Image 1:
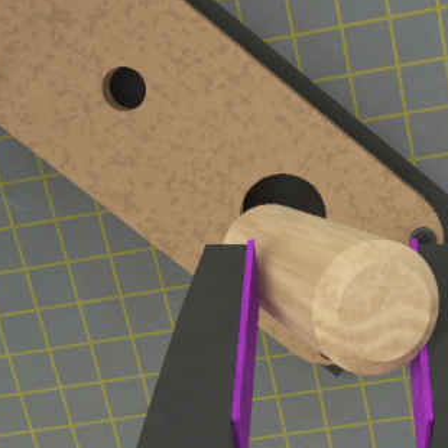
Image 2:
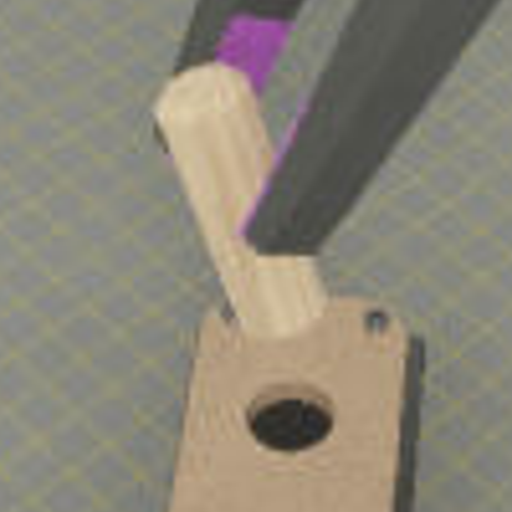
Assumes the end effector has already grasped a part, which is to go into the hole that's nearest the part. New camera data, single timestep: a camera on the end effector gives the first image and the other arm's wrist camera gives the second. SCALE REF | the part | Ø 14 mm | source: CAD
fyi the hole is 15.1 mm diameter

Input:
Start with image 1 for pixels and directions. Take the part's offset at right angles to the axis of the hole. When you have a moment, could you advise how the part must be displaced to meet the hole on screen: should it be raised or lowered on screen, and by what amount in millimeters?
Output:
Lowered, 1 mm
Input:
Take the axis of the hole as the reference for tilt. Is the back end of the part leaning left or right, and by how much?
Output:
Right, 20.5°
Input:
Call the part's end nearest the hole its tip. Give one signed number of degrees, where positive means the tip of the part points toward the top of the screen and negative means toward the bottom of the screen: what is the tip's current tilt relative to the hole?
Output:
-5.7
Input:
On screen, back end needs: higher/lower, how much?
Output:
Lower, 5.7°
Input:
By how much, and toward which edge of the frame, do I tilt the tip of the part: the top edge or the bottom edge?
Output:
5.7° toward the top edge
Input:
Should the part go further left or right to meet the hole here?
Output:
right
